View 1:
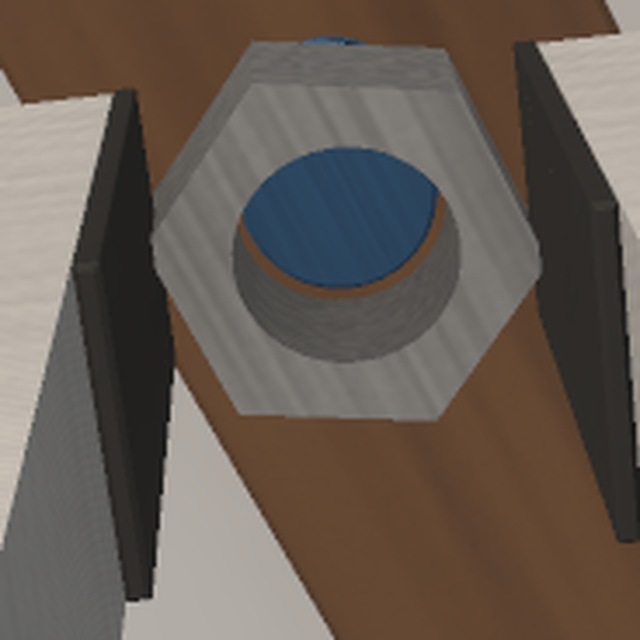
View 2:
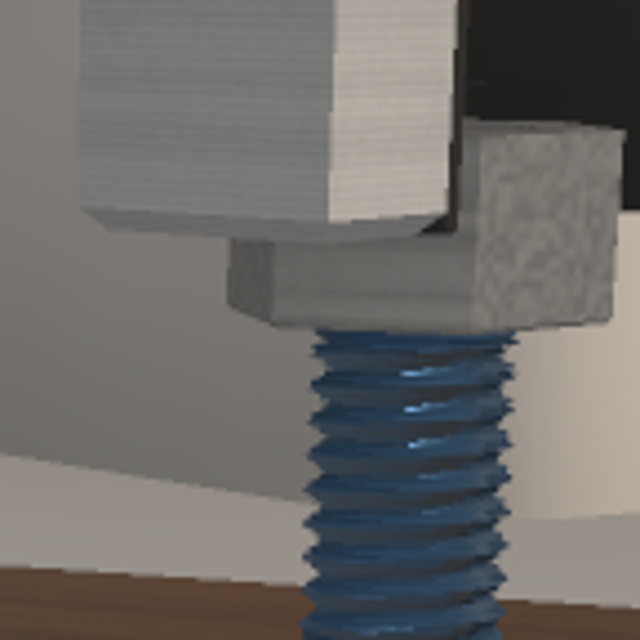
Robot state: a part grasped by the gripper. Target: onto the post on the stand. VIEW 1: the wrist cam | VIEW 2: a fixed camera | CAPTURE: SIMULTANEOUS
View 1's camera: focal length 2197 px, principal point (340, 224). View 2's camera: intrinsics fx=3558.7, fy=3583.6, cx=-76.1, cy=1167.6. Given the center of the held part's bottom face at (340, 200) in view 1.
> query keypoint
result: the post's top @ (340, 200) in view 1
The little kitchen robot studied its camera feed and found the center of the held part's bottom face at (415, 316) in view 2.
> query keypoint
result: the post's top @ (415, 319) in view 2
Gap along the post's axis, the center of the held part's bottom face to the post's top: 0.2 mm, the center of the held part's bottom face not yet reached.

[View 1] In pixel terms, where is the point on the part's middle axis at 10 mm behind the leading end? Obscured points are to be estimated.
(346, 255)
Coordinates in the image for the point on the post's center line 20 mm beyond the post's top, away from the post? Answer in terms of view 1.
(354, 318)
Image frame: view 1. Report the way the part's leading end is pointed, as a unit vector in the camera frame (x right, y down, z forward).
[-0.04, -0.31, 0.95]
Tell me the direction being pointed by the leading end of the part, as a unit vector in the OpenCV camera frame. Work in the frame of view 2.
[0.00, 0.95, 0.32]
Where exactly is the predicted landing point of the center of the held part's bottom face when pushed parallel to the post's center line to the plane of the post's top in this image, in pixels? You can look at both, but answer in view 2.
(415, 319)
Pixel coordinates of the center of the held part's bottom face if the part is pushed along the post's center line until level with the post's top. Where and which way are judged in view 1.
(340, 200)
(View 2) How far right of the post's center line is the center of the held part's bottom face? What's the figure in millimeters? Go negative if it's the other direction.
0.0
